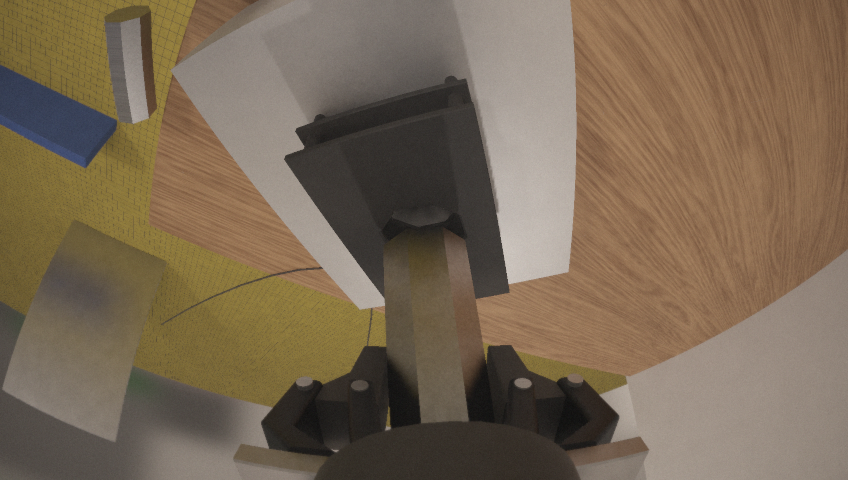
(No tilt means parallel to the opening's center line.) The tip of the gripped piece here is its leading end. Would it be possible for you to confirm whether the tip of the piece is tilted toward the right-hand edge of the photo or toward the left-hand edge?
It is tilted toward the left-hand edge.
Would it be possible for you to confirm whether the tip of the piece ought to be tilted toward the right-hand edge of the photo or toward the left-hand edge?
It ought to be tilted toward the right-hand edge.
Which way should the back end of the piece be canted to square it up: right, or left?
It should be canted left.
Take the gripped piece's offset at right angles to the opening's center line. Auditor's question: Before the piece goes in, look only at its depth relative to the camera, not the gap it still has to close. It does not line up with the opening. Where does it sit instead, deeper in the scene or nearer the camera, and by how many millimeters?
Nearer the camera, 1.0 mm
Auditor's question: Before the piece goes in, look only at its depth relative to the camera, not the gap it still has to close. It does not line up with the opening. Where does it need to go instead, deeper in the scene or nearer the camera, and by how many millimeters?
Deeper in the scene, 1.0 mm
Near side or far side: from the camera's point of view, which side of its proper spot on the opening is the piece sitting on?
Near side
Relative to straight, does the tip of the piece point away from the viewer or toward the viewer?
toward
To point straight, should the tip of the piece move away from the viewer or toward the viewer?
away
